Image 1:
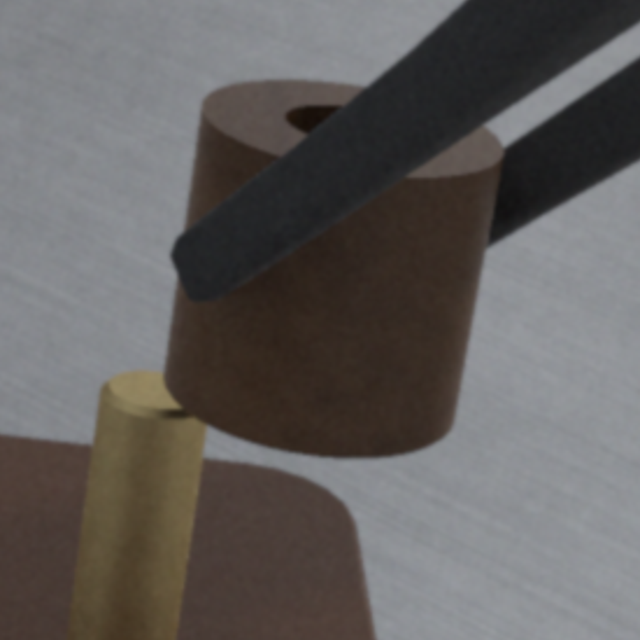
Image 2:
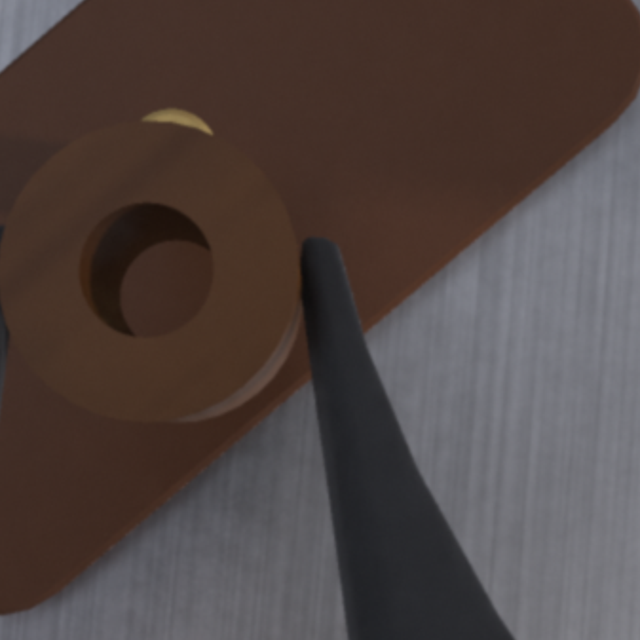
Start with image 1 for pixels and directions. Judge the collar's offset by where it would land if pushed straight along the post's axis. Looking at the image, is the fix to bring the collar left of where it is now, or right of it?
The fix is to bring it left.
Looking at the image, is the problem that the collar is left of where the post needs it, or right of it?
It's right of it.
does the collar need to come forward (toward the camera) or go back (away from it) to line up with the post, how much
back, 6 mm
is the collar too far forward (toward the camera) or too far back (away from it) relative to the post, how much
too far forward, 6 mm
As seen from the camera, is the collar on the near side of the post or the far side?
near
